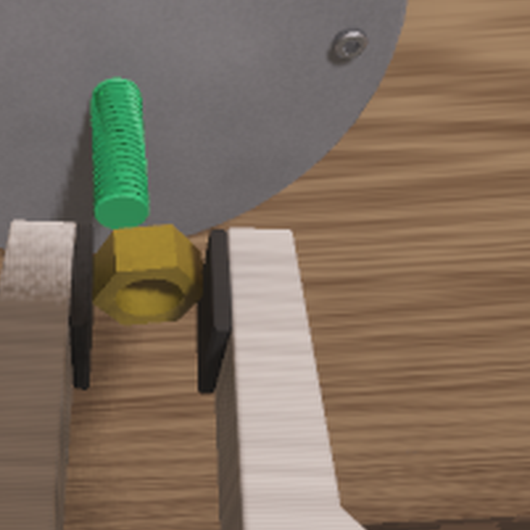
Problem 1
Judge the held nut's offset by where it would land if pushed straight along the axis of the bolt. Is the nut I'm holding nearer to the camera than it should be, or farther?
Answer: It's nearer than it should be.
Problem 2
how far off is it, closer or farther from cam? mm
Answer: closer, 1.4 mm
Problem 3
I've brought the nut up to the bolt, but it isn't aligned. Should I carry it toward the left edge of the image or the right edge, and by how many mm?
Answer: The left edge, 2.8 mm
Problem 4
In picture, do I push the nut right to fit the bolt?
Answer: No
